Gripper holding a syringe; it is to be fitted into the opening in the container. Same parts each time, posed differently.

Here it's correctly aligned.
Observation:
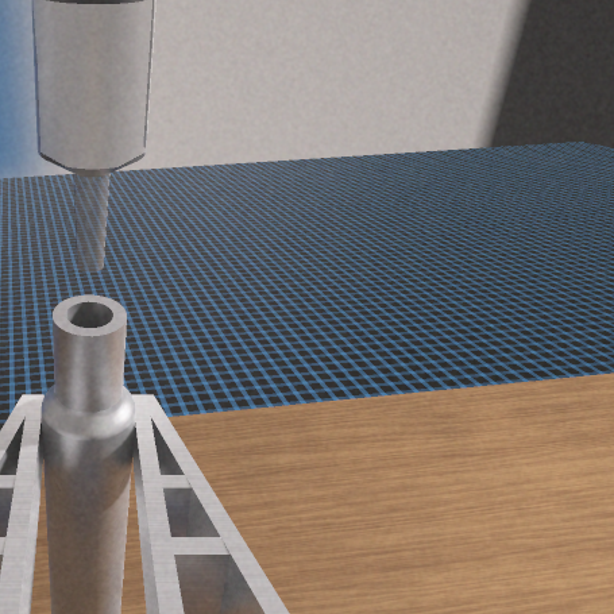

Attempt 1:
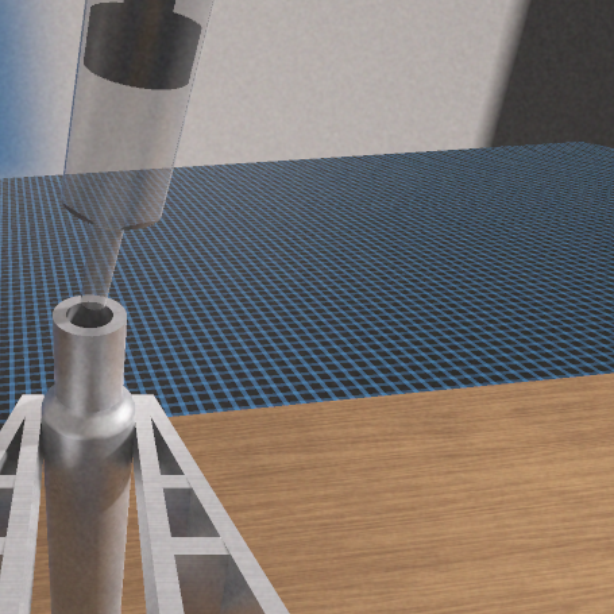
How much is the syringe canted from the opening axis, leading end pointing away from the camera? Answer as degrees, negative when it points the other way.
4
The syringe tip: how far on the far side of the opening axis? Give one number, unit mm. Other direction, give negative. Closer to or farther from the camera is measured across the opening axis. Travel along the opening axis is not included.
1.1
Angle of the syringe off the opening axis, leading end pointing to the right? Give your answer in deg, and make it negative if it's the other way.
-8
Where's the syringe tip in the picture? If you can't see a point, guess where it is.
[93, 302]
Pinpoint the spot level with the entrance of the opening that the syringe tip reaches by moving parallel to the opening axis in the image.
[92, 311]

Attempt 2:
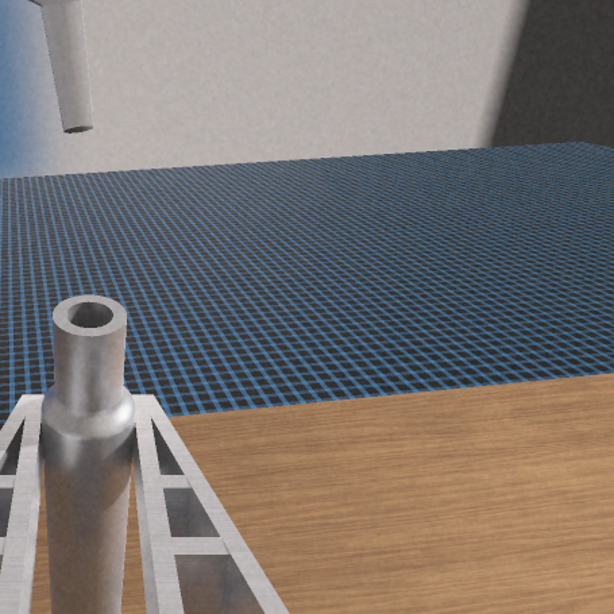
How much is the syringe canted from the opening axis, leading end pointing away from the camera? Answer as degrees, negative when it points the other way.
-6
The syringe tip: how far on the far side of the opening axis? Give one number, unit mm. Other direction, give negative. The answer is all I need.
0.6
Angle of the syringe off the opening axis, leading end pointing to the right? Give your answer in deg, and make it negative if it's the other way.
8
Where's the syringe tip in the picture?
[78, 129]
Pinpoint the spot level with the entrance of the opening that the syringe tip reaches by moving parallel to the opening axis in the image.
[78, 312]

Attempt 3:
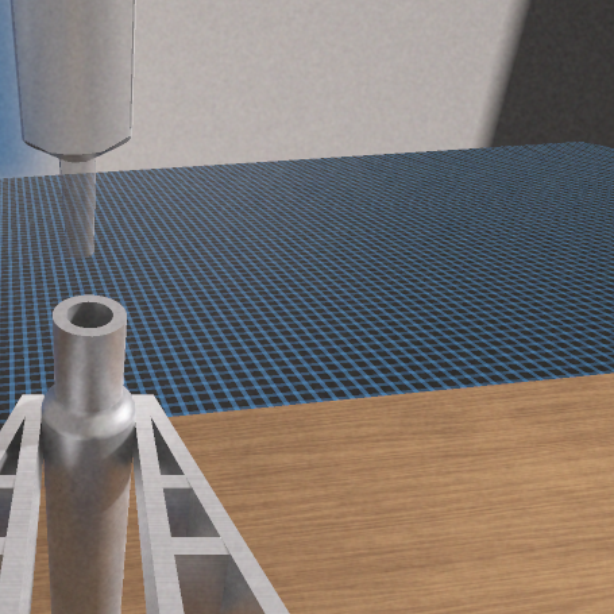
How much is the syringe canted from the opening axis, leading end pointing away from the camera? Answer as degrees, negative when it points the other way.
2
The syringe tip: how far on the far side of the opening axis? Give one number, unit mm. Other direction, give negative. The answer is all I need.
0.3
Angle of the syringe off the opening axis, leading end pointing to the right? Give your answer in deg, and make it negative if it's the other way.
2
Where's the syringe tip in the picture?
[80, 251]
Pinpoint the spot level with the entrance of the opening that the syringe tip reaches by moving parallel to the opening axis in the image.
[80, 313]

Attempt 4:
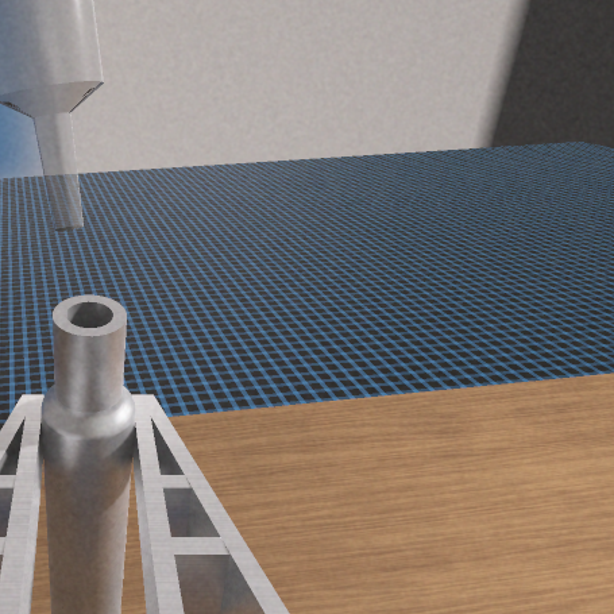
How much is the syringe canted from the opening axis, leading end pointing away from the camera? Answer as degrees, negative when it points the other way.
-19
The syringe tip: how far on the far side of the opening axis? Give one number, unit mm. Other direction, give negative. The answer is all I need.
-4.2
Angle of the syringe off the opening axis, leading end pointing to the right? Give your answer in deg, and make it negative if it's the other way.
9
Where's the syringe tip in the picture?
[69, 228]
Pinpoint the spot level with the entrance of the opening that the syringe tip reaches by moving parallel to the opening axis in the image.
[70, 329]

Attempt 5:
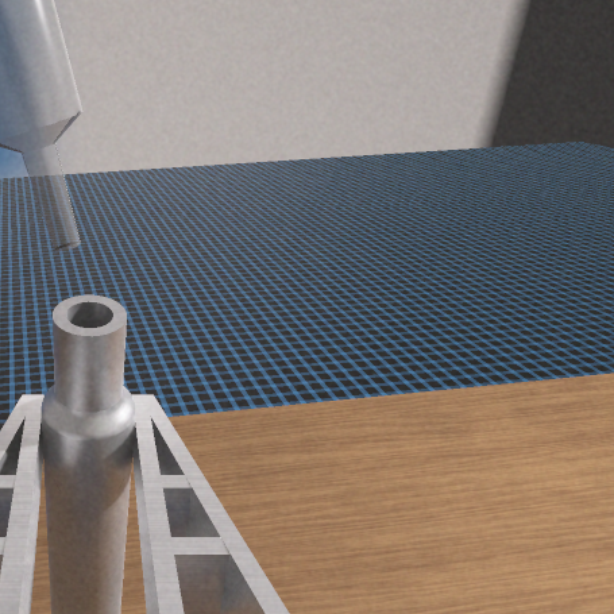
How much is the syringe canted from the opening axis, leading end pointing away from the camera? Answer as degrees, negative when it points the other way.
-12
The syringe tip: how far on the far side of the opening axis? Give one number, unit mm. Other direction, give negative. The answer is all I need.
0.8
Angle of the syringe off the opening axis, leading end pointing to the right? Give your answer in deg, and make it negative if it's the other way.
16
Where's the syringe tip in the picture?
[67, 246]
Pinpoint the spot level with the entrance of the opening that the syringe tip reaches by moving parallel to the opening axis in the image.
[68, 312]

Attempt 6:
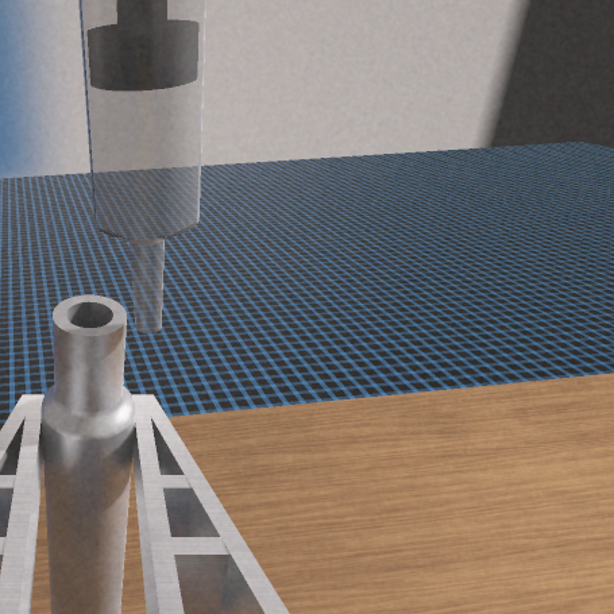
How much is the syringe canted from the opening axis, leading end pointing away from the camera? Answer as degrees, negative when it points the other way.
-3
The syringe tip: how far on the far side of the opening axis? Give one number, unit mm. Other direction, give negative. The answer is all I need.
-3.2
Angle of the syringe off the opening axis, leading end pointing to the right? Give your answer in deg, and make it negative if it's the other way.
5
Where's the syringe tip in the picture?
[148, 326]
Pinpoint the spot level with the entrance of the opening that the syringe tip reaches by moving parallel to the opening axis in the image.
[148, 328]
